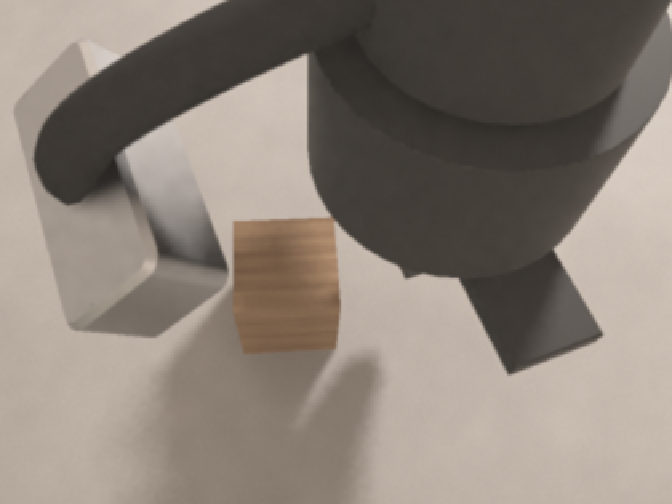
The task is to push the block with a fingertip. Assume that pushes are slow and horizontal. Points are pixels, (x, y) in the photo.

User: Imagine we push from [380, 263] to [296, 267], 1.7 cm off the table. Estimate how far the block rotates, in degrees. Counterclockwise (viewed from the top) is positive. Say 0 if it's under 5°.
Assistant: 30
